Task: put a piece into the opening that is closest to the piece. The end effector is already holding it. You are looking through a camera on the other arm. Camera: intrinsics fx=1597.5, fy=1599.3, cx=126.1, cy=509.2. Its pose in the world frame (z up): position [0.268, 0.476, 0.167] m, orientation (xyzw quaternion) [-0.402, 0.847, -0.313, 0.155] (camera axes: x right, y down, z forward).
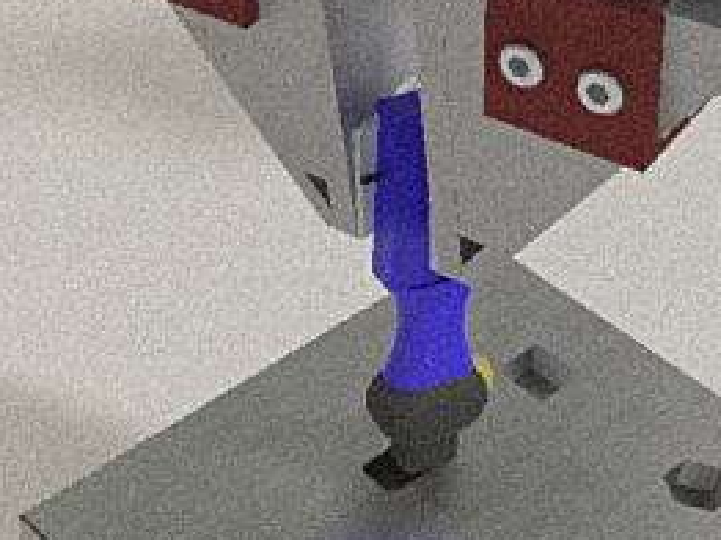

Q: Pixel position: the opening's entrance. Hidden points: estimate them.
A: (397, 466)
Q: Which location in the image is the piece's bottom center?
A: (423, 455)
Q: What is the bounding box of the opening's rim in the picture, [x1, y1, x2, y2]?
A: [359, 439, 436, 494]
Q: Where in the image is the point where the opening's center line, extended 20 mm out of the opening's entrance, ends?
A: (416, 356)
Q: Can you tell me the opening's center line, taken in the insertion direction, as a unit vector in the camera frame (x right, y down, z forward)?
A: [0.01, 0.65, 0.76]
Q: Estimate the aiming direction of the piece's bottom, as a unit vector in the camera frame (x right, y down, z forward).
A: [0.09, 0.72, 0.69]
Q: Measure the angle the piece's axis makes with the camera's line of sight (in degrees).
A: 48 degrees
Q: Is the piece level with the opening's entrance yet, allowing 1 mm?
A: yes
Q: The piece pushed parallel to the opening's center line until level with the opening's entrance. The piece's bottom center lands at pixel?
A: (422, 458)
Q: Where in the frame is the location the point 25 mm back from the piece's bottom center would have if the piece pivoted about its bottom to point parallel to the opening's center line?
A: (450, 315)
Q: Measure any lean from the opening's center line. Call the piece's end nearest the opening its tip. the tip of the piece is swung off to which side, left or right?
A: right
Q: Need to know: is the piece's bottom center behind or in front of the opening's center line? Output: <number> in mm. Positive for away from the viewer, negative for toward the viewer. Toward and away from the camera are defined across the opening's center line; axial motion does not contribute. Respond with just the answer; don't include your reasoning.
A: 2.3
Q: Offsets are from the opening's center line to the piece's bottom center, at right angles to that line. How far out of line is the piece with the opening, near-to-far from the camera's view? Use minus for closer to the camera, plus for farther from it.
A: +2.3 mm
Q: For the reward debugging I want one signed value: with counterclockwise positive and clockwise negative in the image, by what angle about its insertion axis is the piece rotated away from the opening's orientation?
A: -19°
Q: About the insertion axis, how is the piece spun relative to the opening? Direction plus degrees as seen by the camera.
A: CW 19°
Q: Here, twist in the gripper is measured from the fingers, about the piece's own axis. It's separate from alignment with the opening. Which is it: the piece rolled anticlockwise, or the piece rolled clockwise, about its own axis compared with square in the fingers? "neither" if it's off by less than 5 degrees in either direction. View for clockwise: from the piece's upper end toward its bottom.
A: clockwise
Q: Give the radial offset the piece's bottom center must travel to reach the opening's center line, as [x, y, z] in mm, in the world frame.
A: [1.1, 3.7, 0.0]
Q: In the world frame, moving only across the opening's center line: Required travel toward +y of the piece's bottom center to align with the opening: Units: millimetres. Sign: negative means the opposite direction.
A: 3.7
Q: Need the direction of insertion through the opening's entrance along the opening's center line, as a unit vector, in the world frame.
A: [0.00, 0.00, -1.00]
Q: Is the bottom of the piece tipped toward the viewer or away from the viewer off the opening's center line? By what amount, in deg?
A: toward, 4 degrees
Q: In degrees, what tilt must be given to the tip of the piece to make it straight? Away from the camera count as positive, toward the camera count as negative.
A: +4°
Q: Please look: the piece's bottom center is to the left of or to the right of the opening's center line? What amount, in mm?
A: right, 3.1 mm
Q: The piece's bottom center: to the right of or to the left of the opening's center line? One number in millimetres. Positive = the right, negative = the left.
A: 3.1
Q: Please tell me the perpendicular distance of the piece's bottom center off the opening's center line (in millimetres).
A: 3.8 mm
